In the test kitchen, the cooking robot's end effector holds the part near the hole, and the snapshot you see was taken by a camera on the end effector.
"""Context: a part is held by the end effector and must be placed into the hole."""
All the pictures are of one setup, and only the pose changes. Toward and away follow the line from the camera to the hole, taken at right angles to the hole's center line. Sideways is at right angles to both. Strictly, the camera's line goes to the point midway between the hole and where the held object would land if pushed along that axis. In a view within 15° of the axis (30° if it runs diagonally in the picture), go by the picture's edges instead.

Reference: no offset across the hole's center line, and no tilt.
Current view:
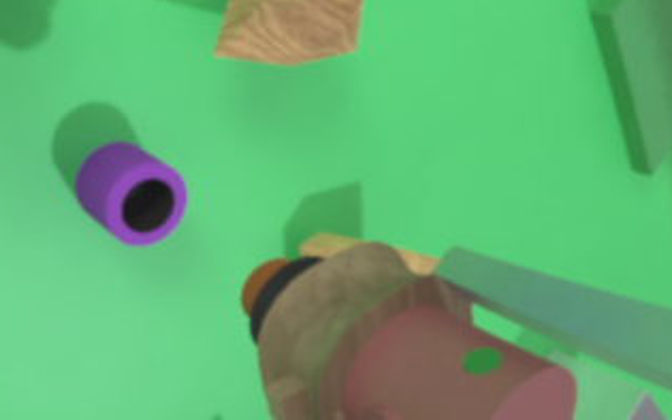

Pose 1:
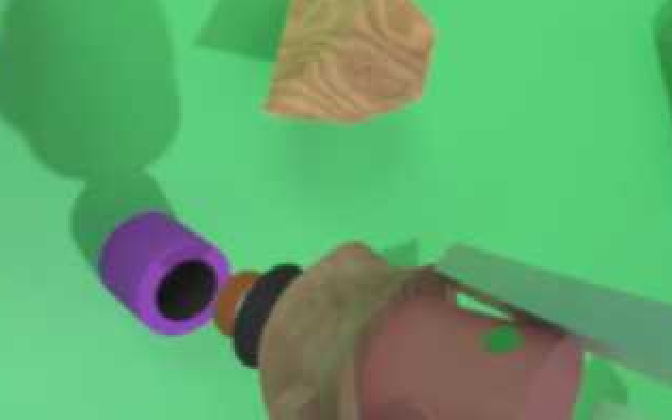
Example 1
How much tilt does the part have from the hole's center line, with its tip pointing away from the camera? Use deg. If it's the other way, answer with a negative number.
-8
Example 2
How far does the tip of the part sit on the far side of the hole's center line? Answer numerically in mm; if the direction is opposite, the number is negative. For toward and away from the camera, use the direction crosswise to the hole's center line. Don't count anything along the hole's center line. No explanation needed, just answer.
0.1
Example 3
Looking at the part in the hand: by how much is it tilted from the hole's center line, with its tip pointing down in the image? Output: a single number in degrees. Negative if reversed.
10
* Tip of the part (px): (238, 302)
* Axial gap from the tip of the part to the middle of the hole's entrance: 11.1 mm

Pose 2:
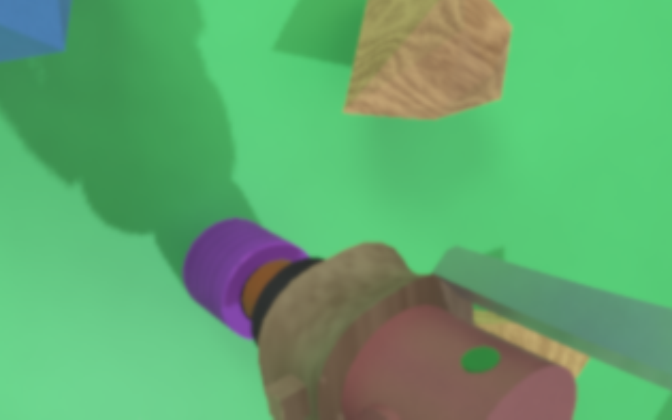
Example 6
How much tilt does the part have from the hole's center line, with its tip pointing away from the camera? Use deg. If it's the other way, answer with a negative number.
-6
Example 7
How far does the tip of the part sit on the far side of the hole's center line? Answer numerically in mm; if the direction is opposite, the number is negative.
-3.1
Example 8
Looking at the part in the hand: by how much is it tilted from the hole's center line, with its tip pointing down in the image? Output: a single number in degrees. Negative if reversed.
0
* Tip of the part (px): (271, 290)
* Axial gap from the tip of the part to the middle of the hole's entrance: 3.5 mm

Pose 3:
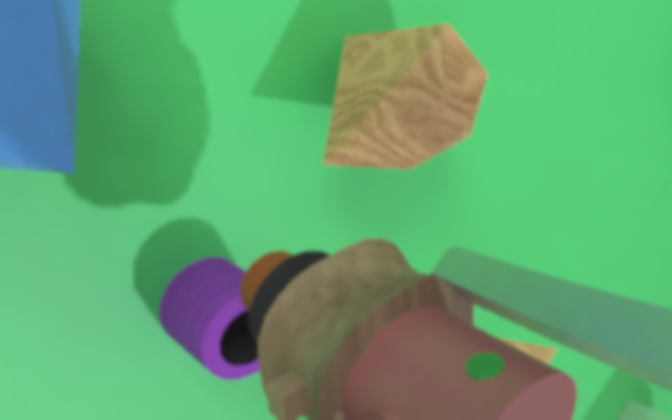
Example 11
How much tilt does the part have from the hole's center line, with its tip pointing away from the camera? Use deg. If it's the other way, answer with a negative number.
-2
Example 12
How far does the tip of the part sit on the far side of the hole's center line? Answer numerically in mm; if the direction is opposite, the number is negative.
-10.2
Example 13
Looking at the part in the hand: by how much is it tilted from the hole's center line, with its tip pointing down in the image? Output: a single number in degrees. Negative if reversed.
-1
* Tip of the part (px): (268, 281)
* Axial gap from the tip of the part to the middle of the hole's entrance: 5.5 mm

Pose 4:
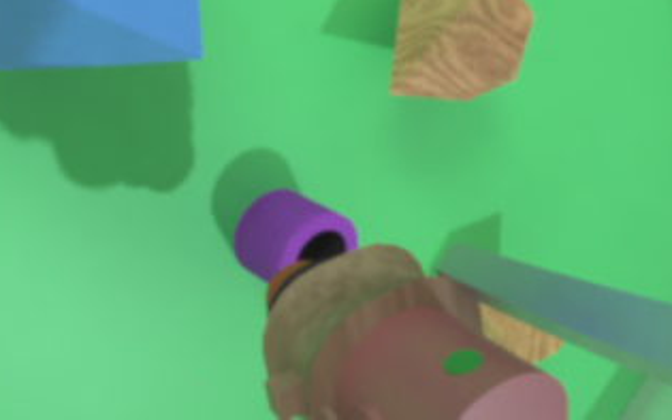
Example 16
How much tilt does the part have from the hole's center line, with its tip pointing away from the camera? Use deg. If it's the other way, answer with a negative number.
9
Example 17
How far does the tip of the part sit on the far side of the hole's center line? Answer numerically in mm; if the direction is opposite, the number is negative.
-11.8
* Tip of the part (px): (296, 291)
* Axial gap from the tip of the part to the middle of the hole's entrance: 10.7 mm

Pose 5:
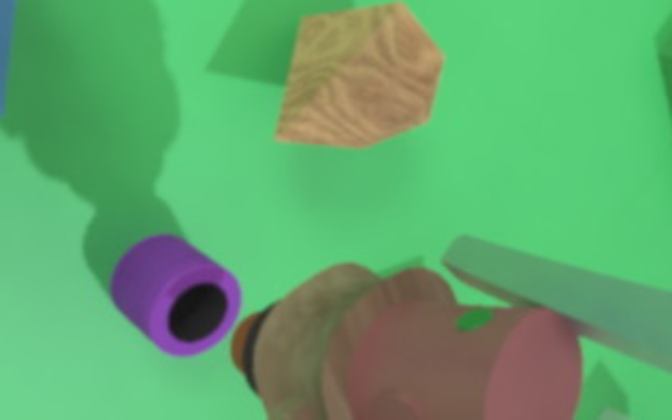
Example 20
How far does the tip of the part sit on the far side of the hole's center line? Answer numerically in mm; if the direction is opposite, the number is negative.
3.0
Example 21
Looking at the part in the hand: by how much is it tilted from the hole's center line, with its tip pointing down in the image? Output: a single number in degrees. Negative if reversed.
15
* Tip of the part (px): (257, 344)
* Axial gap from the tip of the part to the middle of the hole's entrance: 12.5 mm

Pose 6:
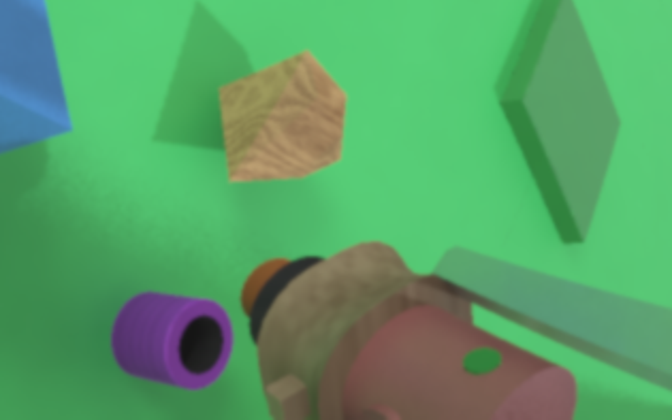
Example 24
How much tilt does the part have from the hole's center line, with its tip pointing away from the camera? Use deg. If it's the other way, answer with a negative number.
8
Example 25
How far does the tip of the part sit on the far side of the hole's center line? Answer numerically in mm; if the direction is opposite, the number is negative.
-12.9
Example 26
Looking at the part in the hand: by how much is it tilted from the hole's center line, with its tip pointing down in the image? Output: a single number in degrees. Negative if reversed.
-20
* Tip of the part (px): (269, 289)
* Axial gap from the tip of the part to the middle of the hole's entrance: 24.7 mm
